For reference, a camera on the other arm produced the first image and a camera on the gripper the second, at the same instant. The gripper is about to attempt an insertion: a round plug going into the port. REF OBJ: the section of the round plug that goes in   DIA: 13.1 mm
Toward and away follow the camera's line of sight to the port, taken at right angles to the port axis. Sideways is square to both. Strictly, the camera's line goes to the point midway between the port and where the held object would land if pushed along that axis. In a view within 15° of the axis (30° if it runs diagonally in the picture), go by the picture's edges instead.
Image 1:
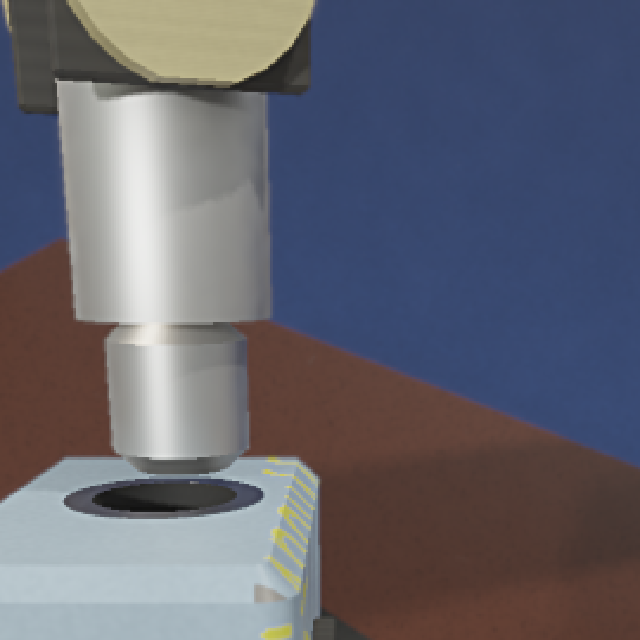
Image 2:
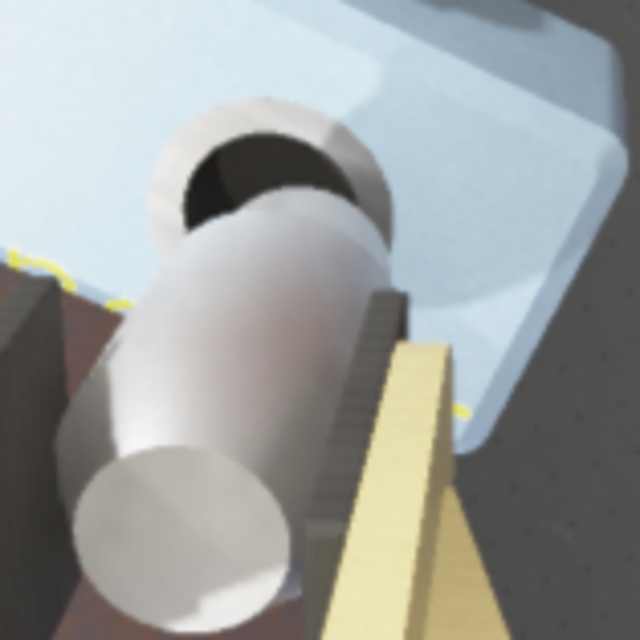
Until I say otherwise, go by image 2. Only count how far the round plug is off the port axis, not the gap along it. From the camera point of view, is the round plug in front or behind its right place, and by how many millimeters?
Behind, 1.2 mm
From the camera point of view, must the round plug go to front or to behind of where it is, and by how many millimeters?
To front, 1.2 mm
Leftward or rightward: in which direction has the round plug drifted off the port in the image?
Rightward
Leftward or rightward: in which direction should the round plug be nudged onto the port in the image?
Leftward
